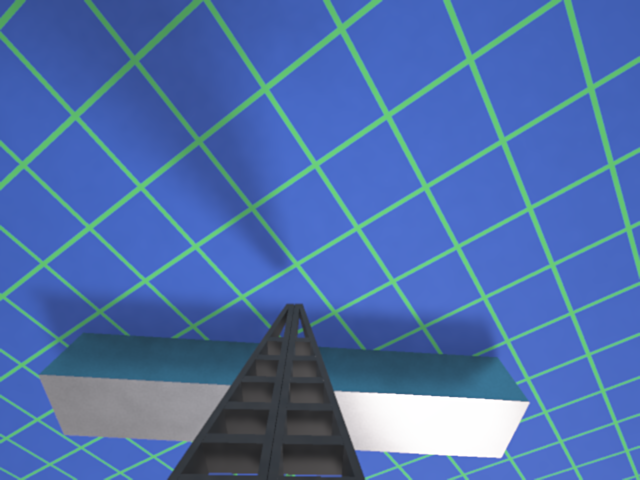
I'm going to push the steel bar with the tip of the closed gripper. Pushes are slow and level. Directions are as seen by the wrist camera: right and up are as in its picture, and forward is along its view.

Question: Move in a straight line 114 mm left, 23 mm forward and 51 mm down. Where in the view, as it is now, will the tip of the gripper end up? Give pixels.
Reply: [73, 397]

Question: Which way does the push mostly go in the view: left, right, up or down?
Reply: left

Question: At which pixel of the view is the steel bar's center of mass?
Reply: [290, 394]

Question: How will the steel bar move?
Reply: It slides, and turns counterclockwise by about 10° (seen from above).

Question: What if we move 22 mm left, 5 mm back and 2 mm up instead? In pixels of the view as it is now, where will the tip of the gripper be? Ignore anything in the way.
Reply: [241, 304]

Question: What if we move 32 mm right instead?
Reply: [369, 307]

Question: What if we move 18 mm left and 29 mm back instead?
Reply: [233, 328]
